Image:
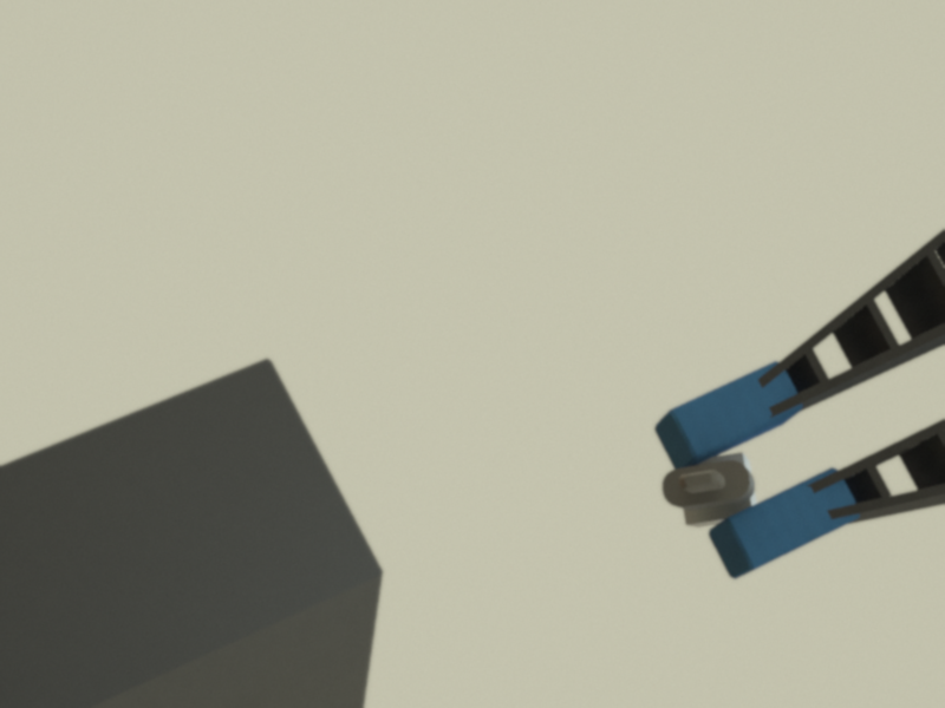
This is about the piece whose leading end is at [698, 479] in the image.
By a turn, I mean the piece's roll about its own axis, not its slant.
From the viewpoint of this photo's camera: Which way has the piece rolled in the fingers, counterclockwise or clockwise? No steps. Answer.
Clockwise

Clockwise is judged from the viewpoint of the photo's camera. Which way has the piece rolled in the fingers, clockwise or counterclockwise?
Clockwise
